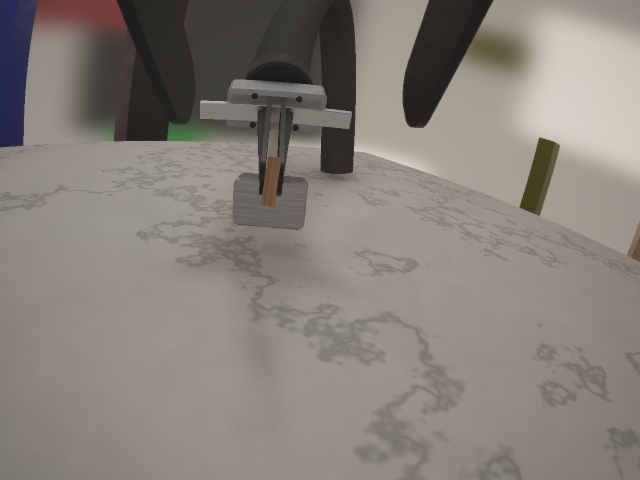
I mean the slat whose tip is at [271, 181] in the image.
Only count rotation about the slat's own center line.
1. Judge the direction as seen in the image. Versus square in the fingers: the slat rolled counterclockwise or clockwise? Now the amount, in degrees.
clockwise, 5°
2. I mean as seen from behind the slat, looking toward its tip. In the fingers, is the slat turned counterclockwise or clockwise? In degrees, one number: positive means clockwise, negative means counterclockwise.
-5
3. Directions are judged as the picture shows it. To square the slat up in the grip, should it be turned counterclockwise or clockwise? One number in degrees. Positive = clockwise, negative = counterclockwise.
-5
